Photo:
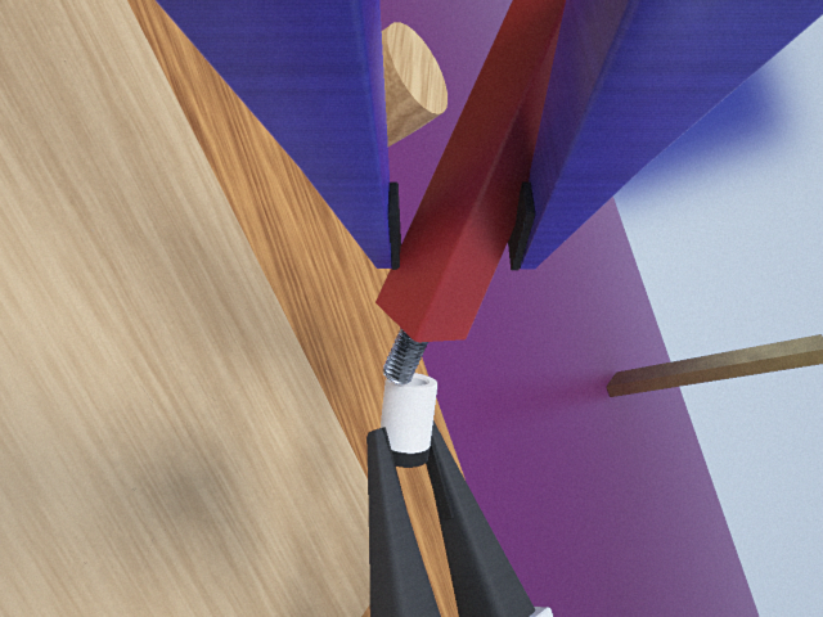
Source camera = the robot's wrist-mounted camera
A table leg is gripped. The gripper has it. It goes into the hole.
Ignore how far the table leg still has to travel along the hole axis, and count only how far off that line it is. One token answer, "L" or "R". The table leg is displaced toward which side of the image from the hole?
L

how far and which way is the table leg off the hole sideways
5.1 mm left

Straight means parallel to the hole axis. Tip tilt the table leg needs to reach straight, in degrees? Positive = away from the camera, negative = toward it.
-15°

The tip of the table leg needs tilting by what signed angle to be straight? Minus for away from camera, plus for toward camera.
+15°

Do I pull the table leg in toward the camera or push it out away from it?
Push it out away from the camera, 8.5 mm.

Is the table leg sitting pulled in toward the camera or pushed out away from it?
Pulled in toward the camera, 8.5 mm.

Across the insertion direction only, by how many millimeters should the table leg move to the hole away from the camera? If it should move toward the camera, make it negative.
+8.5 mm

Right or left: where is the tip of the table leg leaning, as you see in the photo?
left

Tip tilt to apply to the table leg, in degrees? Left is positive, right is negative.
-15°
